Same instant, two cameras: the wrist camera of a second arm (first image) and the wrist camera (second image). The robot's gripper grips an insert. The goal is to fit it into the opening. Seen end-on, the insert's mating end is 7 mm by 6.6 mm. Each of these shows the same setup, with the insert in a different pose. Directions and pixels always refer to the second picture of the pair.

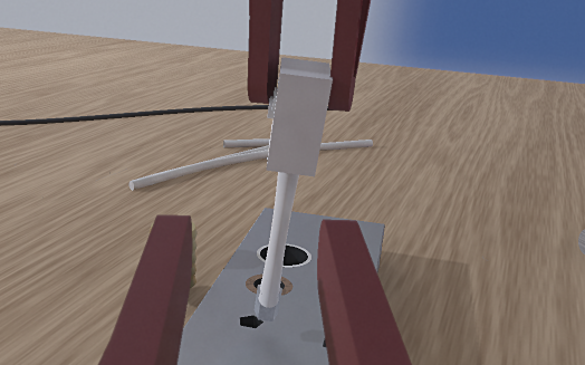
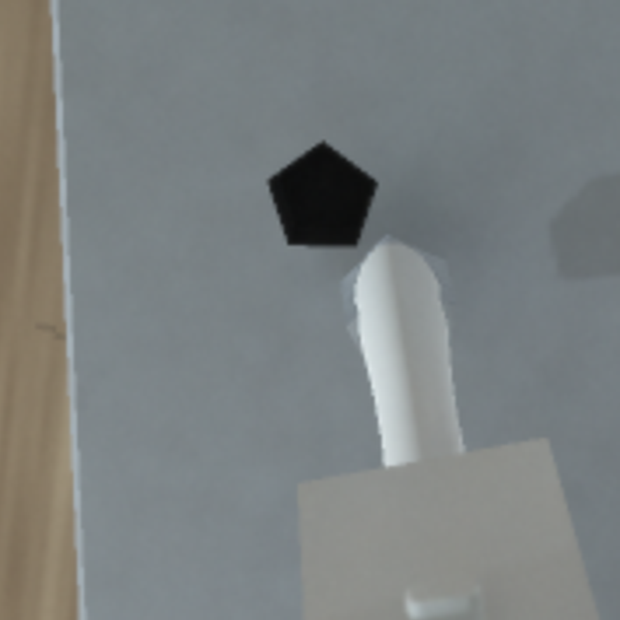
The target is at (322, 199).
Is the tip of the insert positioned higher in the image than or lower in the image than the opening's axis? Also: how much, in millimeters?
Lower, 4 mm

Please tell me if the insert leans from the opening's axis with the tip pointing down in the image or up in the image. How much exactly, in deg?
Up, 4°

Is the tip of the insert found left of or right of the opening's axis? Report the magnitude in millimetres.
Right, 5 mm

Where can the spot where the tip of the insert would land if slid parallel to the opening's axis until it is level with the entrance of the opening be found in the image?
(398, 262)

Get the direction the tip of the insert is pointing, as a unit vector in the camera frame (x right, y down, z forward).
[-0.04, -0.49, 0.87]

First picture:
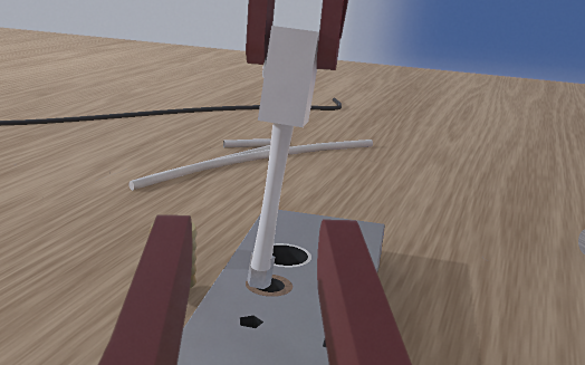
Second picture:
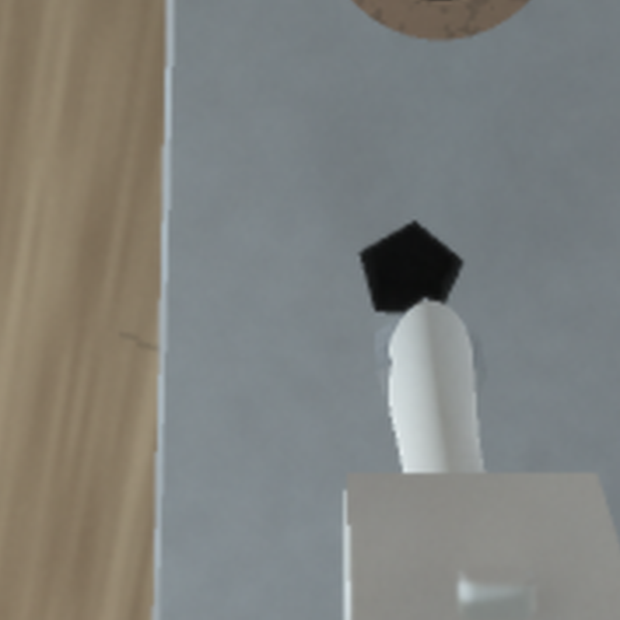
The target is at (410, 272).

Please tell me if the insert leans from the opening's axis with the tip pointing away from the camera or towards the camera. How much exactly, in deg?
Away, 8°

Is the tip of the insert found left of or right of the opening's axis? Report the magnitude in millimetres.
Right, 2 mm

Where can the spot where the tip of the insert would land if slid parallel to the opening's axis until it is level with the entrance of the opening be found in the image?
(431, 274)

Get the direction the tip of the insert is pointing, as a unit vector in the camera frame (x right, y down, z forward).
[-0.02, -0.43, 0.90]

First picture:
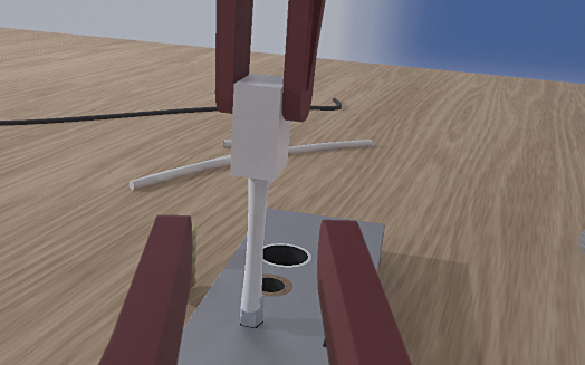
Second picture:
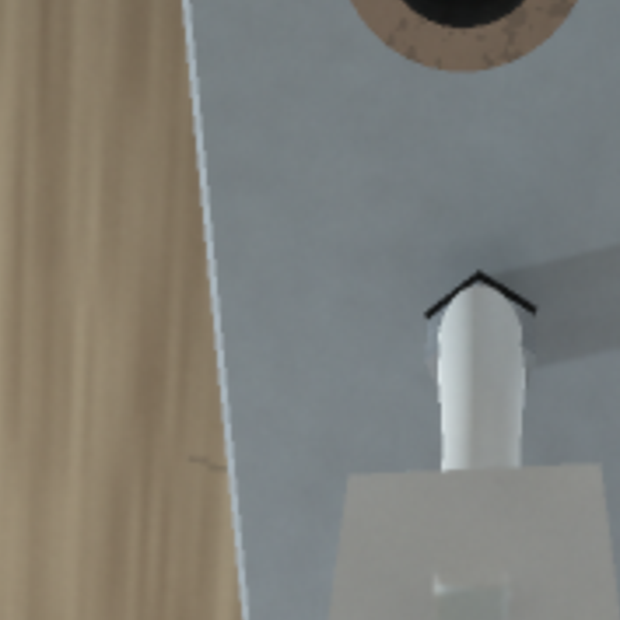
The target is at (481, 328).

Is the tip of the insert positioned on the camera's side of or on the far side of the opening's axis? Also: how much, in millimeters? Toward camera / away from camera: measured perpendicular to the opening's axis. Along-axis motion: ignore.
0 mm

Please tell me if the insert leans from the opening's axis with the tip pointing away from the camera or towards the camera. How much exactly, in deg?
0°

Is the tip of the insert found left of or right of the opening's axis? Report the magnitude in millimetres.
0 mm

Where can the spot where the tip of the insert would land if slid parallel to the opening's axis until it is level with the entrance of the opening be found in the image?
(481, 331)

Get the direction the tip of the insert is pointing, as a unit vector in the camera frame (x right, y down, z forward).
[0.05, -0.45, 0.89]

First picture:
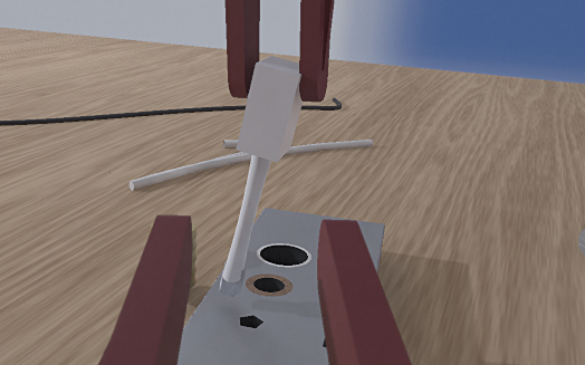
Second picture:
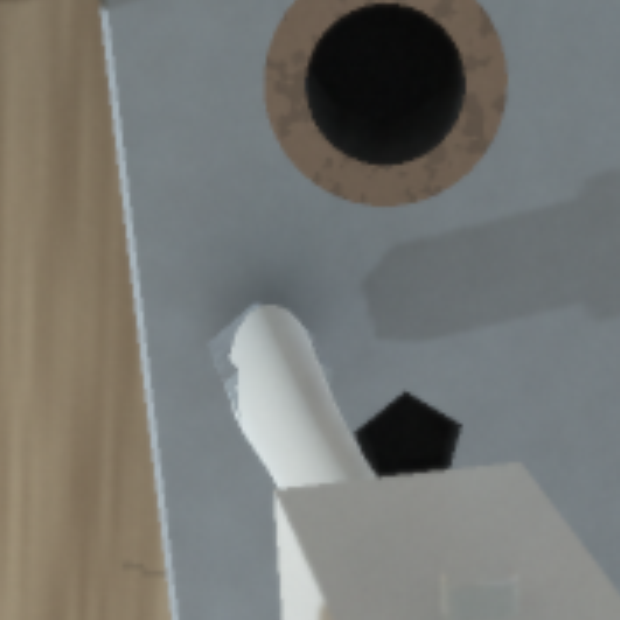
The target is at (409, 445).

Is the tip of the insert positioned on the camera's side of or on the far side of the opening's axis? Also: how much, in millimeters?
Camera's side, 8 mm

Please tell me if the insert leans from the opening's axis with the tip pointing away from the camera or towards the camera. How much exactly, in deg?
Away, 1°

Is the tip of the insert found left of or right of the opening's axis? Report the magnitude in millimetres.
Left, 10 mm

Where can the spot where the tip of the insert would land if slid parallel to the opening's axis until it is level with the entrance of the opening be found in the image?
(261, 334)

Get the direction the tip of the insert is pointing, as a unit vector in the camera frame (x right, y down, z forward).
[-0.19, -0.42, 0.89]
